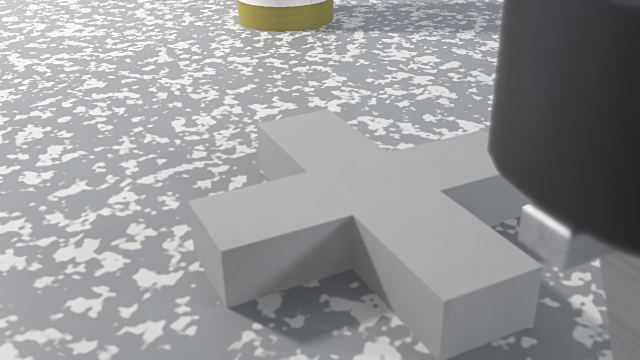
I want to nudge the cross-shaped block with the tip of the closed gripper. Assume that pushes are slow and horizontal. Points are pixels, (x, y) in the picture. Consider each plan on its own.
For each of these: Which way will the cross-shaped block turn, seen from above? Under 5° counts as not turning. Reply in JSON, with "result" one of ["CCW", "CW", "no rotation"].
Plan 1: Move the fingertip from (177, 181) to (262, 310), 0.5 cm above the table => {"result": "CCW"}
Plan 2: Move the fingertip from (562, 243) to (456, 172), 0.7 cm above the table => {"result": "CCW"}
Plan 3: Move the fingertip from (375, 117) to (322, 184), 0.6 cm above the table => {"result": "CCW"}
